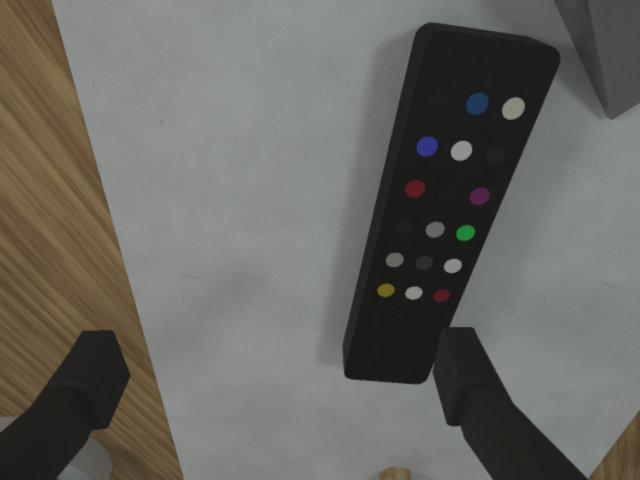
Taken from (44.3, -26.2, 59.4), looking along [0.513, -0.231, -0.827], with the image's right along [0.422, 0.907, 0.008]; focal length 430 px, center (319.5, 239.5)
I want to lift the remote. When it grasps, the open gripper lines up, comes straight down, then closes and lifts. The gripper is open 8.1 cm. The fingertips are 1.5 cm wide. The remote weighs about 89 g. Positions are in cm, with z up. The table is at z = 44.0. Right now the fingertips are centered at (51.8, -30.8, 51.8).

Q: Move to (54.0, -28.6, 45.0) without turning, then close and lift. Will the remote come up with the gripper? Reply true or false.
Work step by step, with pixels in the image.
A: Open fingertips: (264, 240) and (464, 238)
Their height above the table: 1.0 cm
Way in: a finger hits the remote at (466, 264).
Answer: false

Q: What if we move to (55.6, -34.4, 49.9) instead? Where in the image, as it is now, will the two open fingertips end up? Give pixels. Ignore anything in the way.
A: (131, 405) and (355, 403)

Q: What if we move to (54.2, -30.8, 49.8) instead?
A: (194, 349) and (442, 347)

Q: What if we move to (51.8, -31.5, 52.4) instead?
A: (90, 381) and (413, 378)

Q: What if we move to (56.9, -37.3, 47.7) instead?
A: (115, 396) and (302, 395)
